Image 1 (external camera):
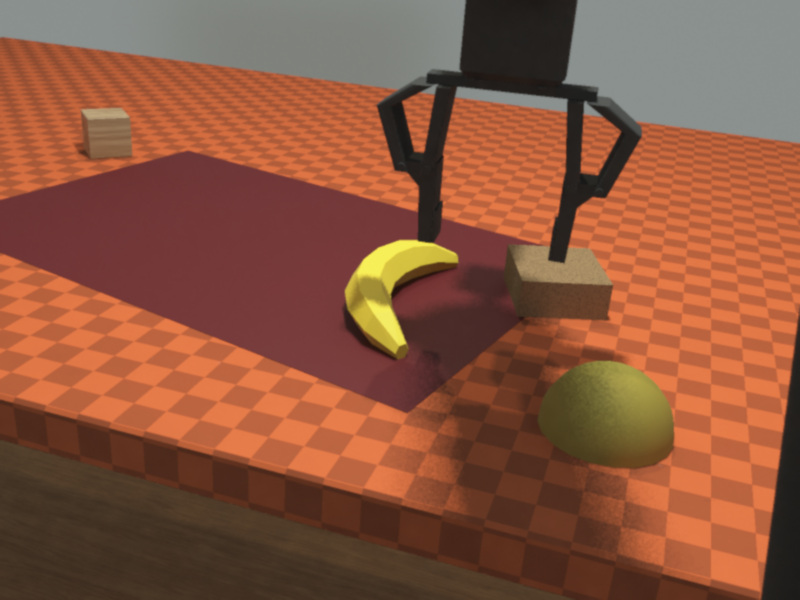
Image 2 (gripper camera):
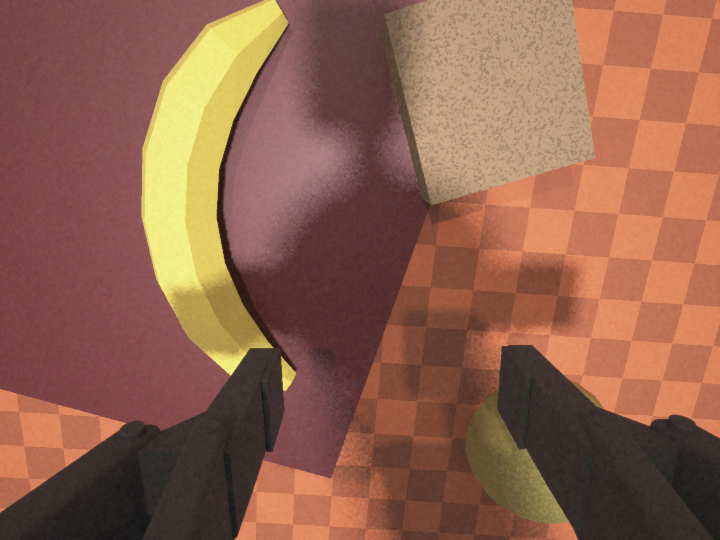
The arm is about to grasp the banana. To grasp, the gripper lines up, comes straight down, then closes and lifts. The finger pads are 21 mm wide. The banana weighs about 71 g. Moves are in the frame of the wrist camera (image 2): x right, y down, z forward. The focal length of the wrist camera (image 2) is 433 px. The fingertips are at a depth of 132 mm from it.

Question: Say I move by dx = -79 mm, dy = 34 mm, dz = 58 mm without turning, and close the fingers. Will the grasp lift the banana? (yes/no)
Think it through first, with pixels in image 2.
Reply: Open fingertips: (125, 423) and (276, 421)
Their height above the table: 18 mm
Way in: clear.
Between the pads: nothing. They close 10 mm to the side of it.
Answer: no
